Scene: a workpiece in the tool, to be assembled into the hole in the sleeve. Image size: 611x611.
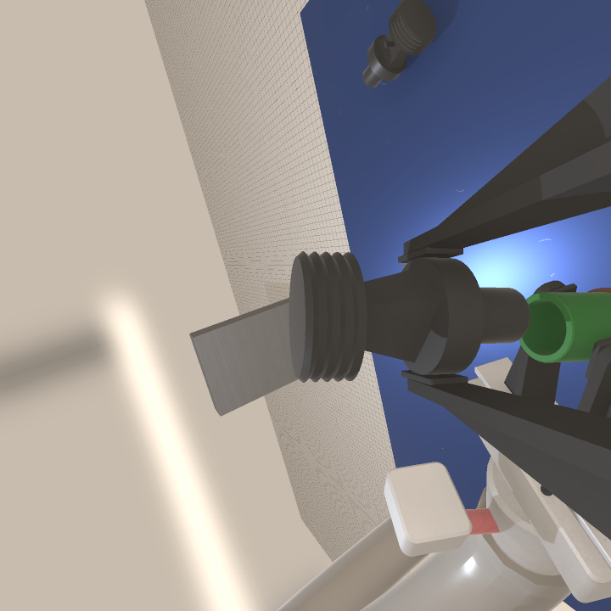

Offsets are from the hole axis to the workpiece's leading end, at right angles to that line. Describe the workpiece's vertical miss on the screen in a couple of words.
Too far up
